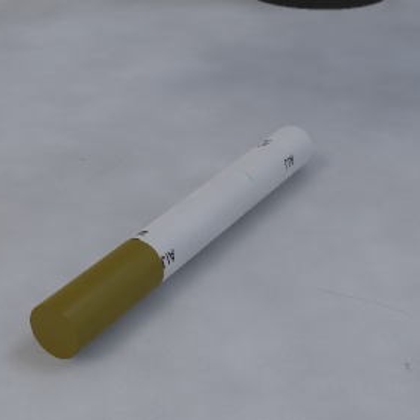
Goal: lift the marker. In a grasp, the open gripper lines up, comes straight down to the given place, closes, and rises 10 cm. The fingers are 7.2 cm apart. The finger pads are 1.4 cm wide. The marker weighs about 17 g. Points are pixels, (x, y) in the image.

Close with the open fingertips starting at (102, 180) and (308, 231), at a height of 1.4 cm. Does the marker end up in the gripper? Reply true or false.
false
